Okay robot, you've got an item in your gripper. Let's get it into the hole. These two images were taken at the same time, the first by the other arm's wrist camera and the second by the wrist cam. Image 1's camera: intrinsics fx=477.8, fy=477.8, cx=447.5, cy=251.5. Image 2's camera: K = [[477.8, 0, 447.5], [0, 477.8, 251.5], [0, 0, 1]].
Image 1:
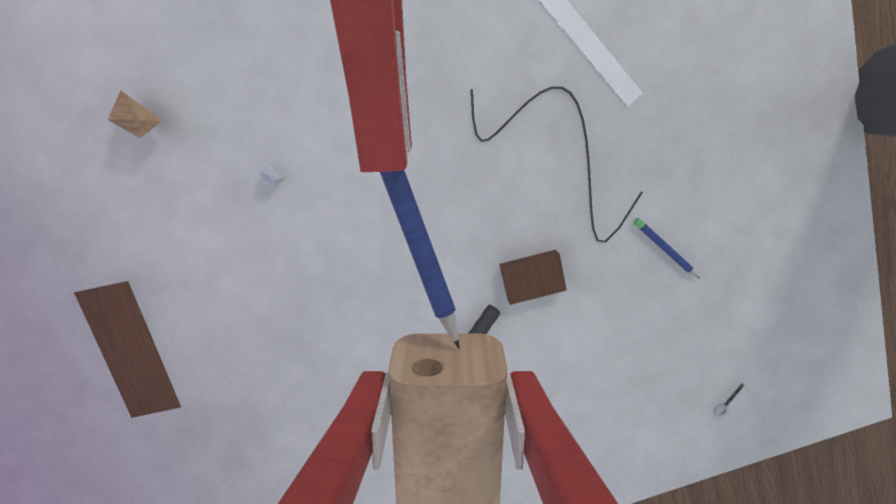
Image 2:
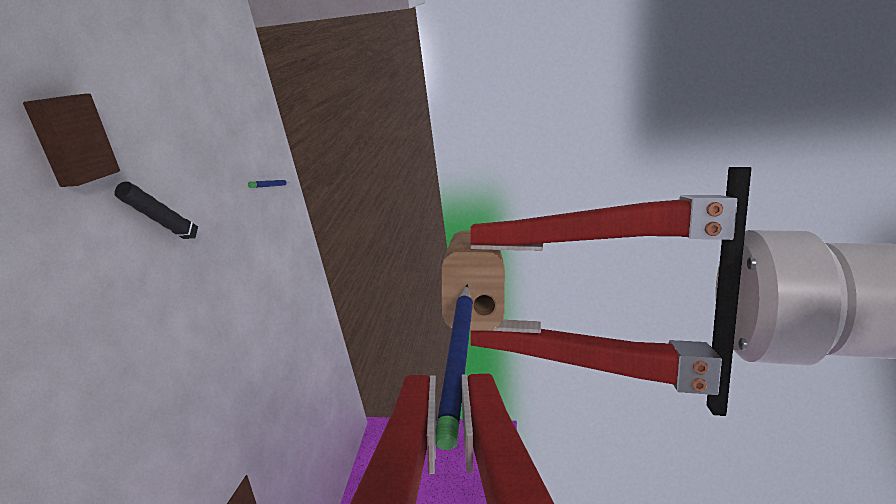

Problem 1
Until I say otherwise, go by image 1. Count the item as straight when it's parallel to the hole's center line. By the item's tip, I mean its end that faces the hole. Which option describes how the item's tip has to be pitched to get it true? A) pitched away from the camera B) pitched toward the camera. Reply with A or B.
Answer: A

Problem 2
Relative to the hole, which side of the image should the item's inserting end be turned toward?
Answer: Left

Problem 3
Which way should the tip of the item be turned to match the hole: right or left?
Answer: Left

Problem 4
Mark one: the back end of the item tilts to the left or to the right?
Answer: left

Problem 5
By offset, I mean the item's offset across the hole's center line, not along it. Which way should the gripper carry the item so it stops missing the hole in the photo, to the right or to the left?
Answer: It should carry it to the left.

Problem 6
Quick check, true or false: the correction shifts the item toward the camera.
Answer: True

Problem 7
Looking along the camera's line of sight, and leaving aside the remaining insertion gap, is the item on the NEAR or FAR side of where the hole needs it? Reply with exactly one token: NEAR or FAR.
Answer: FAR
